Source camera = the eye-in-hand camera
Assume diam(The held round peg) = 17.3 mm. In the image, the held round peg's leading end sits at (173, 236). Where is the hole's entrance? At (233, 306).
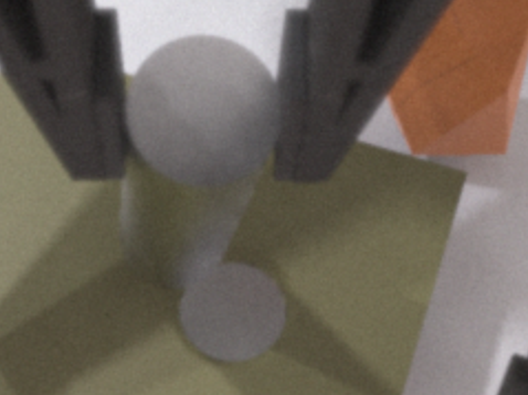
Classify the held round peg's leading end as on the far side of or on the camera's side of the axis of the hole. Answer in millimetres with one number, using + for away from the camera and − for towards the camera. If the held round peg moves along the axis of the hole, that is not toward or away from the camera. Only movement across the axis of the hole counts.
10.0
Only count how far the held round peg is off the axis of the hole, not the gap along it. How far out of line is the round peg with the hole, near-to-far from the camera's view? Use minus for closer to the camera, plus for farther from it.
+10.0 mm
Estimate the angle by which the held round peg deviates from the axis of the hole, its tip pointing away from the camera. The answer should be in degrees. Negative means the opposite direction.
8
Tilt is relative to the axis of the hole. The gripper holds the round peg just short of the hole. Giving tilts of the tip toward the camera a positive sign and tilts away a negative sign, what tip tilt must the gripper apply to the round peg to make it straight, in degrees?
+8°
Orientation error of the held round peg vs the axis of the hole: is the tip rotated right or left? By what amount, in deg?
Left, 5°
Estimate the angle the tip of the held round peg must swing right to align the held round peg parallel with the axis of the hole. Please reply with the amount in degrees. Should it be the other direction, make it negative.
5
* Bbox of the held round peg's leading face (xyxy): [119, 183, 226, 288]
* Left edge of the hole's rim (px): (179, 305)
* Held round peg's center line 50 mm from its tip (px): (198, 133)
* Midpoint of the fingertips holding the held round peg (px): (199, 139)
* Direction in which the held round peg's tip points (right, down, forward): [-0.06, 0.08, 1.00]
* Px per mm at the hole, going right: 6.1
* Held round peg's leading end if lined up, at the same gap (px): (234, 296)
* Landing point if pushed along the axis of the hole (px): (173, 247)
